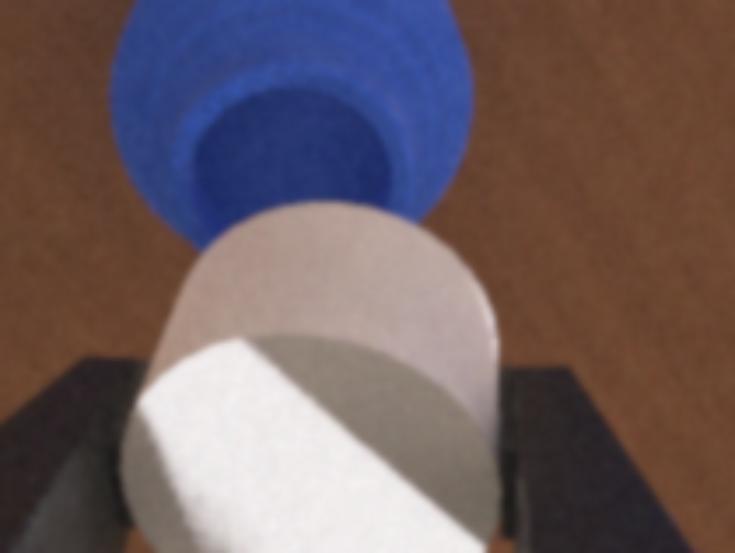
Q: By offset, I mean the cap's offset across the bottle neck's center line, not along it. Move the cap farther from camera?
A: No
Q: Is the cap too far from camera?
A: Yes
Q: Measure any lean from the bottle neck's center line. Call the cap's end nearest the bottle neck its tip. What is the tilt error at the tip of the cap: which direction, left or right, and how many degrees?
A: Right, 8°
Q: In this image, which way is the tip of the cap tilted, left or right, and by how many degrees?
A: Right, 8 degrees
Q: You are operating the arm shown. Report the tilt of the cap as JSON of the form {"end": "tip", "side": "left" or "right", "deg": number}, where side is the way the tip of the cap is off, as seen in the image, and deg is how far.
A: {"end": "tip", "side": "right", "deg": 8}
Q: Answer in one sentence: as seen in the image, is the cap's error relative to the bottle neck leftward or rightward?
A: Its error is rightward.
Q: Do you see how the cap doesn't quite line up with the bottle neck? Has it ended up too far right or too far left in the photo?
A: It's ended up too far right.
